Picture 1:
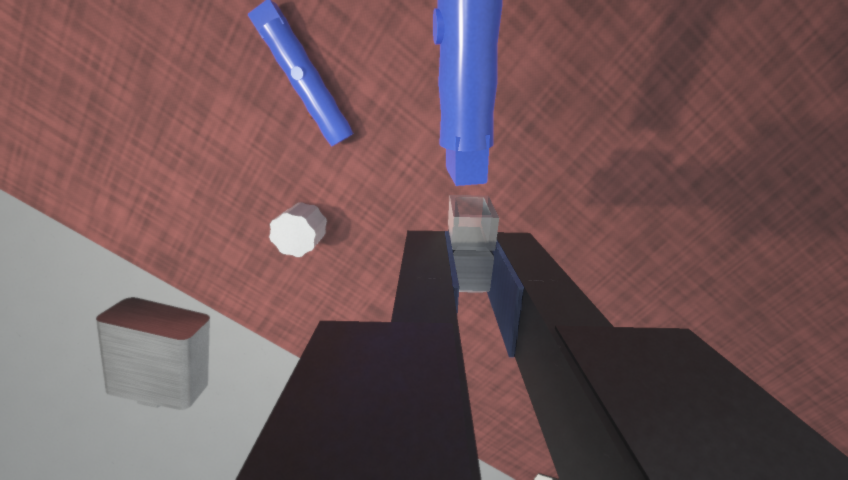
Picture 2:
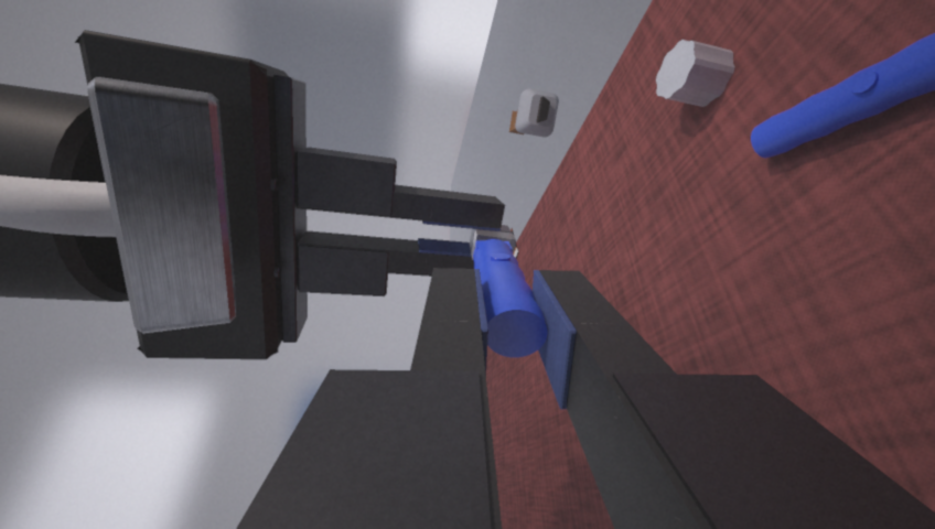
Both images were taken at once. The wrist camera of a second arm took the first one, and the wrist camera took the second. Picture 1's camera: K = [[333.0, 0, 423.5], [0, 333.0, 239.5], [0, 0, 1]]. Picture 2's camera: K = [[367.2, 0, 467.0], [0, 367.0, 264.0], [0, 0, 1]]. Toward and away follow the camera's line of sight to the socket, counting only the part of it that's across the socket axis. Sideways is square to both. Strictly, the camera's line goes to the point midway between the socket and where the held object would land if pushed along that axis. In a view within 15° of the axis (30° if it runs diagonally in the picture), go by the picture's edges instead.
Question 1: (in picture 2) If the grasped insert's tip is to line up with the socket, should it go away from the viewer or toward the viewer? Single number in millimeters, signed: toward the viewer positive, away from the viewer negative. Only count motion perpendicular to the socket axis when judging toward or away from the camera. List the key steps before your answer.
Picture 2: leading end at (491, 249), socket at (494, 250)
Picture 1: leading end at (465, 176), socket at (472, 205)
Let g be the gap along the axis, d the offset away from picture 2's camera, and s the offset to the right in picture 2
s ≈ -1.0 mm
In picture 2 it looks -0.5 mm out along the axis: 0.35 g + 0.94 d + 0.01 s = -0.5
In picture 1 it looks 7.1 mm out along the axis: 0.94 g + 0.21 d + 0.28 s = 7.1
Solving: g = 8.7 mm, d = -3.8 mm
Final answer: -3.8

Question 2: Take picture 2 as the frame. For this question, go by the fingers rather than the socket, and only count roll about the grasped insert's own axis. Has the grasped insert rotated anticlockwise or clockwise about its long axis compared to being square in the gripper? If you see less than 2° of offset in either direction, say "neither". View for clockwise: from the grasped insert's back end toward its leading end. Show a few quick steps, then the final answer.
Across its leading end, its midline runs from (476, 249) to (506, 250)
Square in the fingers, that would run from (476, 249) to (506, 250)
So it's rolled about 0°
Final answer: neither

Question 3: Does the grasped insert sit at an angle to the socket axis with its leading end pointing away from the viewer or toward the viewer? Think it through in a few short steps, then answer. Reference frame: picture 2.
If it were straight, the grasped insert would be seen about 21° from end-on
It's seen about 16° from end-on
Its back end leans 21 - 16 = 5° toward the viewer, so its leading end points away from the viewer
Final answer: Away

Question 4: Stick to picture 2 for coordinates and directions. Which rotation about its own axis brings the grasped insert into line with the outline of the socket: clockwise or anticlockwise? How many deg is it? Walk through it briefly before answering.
Across its leading end, its midline runs from (476, 249) to (506, 250)
Matched to the socket, that would run from (476, 247) to (506, 251)
So it's rolled about 7° anticlockwise
Final answer: 7° clockwise

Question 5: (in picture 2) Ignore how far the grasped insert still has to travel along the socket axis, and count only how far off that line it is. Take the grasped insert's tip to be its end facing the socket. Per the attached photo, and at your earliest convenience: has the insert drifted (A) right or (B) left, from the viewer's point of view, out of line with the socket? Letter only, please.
B

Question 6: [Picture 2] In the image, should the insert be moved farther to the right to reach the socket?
Yes

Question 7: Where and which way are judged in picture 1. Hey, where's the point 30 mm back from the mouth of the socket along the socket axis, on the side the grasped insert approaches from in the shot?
(483, 82)

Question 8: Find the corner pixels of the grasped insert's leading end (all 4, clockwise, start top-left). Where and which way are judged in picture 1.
(447, 169), (473, 167), (486, 183), (455, 185)

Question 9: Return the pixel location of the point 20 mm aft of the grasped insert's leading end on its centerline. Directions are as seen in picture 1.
(467, 89)

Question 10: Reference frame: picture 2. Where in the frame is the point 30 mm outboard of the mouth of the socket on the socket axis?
(505, 278)

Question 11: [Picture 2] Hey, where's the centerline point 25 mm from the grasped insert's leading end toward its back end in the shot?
(497, 270)

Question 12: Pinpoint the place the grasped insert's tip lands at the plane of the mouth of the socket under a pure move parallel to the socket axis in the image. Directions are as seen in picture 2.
(488, 242)

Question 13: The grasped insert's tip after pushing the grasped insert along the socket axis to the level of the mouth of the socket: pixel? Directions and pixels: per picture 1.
(462, 208)

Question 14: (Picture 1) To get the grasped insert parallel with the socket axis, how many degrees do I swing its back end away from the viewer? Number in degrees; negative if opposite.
3

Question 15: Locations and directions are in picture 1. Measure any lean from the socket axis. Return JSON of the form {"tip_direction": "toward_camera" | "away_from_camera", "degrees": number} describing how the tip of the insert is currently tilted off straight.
{"tip_direction": "away_from_camera", "degrees": 3}
